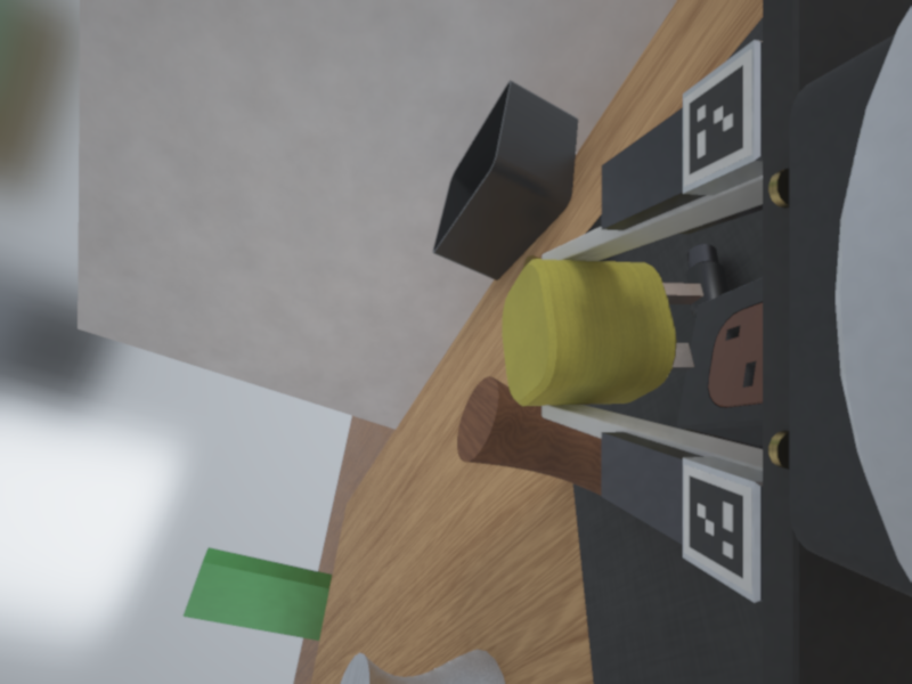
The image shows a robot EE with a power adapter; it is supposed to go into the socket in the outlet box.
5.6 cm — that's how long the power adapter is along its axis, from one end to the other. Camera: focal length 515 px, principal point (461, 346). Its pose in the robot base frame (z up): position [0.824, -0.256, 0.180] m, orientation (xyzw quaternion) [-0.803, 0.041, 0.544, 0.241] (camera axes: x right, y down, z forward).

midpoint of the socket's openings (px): (752, 352)
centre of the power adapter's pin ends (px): (683, 335)
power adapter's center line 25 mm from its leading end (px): (613, 335)
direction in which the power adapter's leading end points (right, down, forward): [0.98, 0.00, 0.21]
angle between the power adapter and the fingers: 90 deg
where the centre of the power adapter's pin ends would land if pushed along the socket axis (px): (740, 356)
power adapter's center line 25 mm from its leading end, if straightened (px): (614, 311)
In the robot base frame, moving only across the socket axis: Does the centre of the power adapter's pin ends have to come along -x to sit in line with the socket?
no
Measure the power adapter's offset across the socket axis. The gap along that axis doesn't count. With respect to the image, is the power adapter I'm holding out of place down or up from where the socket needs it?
down
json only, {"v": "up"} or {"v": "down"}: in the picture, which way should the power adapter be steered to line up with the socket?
{"v": "up"}
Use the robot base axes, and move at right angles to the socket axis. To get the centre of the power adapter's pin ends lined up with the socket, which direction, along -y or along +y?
-y
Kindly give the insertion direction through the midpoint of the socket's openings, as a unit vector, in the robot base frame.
[0.17, -0.03, -0.99]
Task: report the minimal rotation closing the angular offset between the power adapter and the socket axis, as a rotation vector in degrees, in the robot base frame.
[-18, 3, -3]
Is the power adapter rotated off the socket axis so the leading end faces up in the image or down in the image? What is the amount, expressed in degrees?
17 deg up
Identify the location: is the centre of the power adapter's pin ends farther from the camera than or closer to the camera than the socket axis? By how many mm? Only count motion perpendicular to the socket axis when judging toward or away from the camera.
5 mm farther
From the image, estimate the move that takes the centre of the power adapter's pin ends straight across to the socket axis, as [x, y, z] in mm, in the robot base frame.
[5.1, -0.8, 0.9]
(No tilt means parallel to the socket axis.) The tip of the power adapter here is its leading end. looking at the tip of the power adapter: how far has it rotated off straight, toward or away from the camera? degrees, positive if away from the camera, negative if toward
+8°
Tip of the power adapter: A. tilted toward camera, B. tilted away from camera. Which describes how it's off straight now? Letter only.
B
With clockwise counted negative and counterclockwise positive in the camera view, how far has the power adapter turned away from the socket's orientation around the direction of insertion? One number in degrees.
+10°
